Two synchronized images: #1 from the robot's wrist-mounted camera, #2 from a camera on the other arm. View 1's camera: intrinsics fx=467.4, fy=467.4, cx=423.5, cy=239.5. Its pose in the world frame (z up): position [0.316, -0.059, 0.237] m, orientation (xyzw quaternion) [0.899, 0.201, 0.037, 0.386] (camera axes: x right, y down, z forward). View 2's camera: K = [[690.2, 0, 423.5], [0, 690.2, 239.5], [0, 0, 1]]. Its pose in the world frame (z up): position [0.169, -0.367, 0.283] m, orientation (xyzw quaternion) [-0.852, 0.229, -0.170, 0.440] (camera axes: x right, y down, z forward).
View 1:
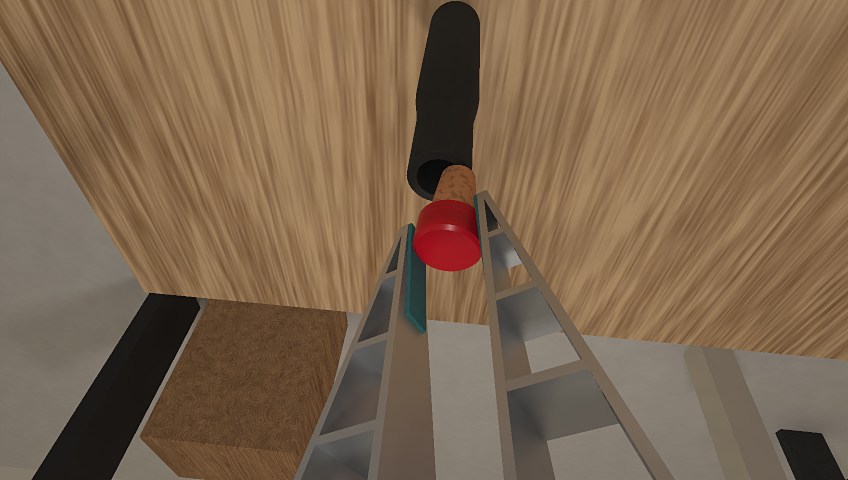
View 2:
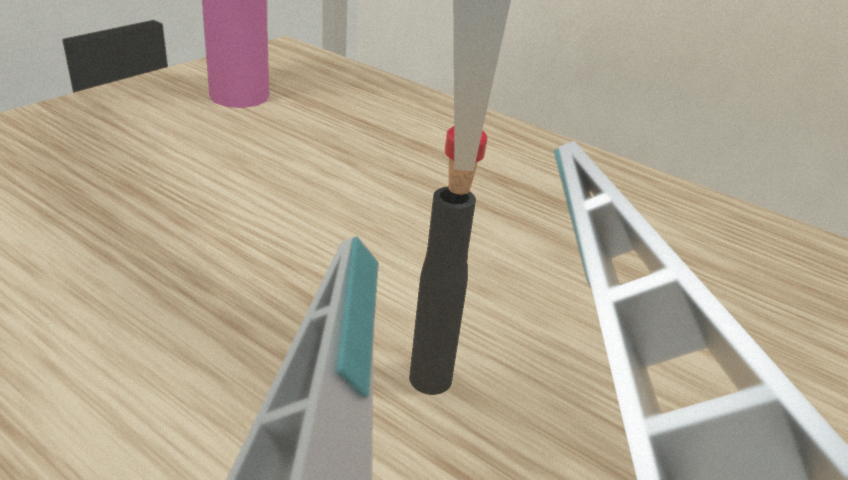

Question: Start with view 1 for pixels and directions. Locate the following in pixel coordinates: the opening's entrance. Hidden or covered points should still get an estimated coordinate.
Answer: [439, 178]
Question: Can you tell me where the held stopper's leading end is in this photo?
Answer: [458, 178]
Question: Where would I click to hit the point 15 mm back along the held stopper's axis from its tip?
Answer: [452, 212]
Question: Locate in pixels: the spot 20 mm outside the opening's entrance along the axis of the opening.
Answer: [434, 221]
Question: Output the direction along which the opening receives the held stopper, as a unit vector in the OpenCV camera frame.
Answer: [0.09, -0.71, 0.70]
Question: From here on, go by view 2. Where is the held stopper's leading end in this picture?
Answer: [459, 187]
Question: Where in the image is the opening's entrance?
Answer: [454, 196]
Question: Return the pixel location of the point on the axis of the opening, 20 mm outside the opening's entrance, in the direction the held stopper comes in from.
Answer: [459, 158]
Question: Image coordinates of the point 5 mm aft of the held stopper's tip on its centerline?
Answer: [460, 179]
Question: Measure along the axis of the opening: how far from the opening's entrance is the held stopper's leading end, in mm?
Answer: 2 mm
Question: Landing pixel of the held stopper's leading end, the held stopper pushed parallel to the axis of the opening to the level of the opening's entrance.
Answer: [458, 190]
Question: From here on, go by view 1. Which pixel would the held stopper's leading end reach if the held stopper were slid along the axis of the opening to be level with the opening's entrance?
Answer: [458, 175]
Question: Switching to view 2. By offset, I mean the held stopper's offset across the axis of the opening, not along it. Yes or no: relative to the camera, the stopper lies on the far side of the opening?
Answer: Yes
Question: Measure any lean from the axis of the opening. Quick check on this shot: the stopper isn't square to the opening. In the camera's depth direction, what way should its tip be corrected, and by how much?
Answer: Toward the camera, 5°
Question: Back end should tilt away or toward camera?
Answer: away
